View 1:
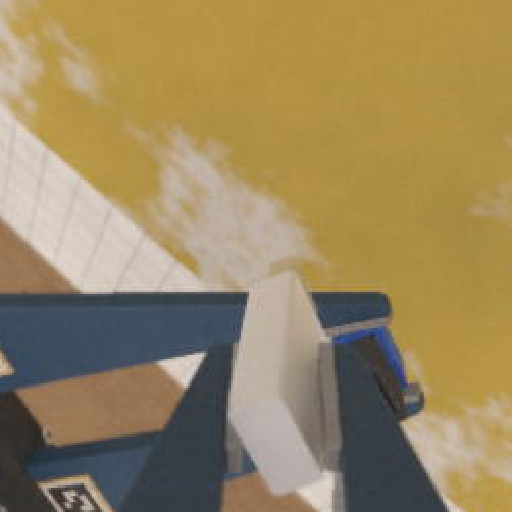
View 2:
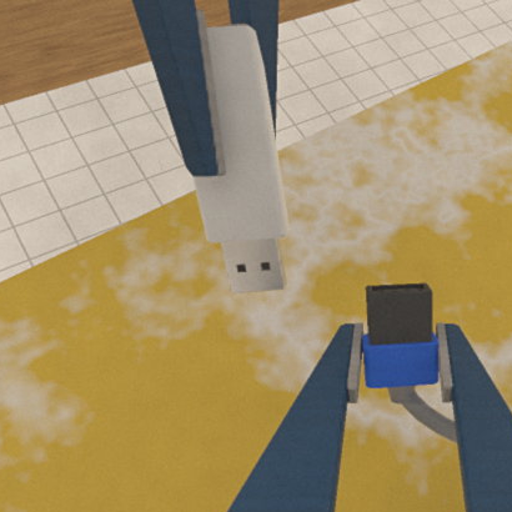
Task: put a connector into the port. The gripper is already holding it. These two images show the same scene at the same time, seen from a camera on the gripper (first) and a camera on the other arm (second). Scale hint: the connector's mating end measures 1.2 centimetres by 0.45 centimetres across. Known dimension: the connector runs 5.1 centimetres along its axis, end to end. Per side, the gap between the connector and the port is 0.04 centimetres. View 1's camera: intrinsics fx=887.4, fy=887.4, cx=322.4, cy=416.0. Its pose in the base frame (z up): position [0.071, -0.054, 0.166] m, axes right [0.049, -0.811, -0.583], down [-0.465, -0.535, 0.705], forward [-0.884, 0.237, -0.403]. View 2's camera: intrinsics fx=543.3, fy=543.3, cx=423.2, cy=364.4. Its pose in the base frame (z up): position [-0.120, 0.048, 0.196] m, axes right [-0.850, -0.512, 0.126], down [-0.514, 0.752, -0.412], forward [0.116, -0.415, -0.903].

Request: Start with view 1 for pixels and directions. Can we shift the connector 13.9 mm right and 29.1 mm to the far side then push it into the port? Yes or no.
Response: No. Tilt the connector's back end 3° right, pivoting on its tip. Roll it 3° counterclockwise, as seen from its back end. Then make that move, and slide it straight in.
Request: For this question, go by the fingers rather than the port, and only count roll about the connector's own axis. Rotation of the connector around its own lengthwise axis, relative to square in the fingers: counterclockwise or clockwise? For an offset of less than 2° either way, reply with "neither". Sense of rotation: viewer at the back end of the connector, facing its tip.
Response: counterclockwise
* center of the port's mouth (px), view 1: (375, 400)
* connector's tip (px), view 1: (294, 286)
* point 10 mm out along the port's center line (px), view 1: (380, 429)
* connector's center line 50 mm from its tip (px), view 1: (277, 443)
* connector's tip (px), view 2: (259, 289)
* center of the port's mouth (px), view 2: (398, 287)
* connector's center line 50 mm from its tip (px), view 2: (212, 37)
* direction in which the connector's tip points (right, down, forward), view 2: [0.06, 0.91, 0.42]
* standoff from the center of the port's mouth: 1.8 mm
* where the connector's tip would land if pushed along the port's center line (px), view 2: (260, 297)
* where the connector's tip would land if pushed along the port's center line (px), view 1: (293, 281)
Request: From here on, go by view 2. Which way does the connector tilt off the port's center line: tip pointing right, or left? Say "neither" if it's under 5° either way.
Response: neither
